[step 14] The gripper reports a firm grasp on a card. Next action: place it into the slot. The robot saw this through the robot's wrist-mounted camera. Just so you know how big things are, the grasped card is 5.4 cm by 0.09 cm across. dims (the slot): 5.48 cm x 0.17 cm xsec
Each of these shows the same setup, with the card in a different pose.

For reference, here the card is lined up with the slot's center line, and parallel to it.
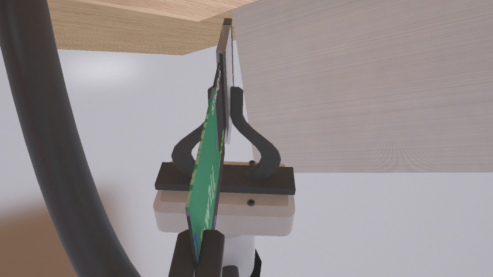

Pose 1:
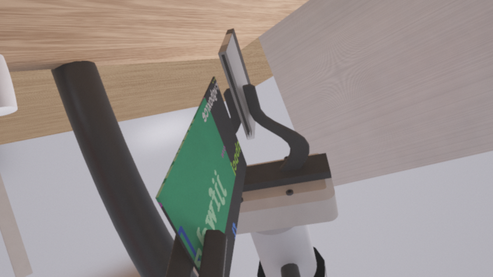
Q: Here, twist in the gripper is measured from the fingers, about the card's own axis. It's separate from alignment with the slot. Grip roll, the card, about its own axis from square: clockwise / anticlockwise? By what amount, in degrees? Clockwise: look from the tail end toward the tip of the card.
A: 17° anticlockwise
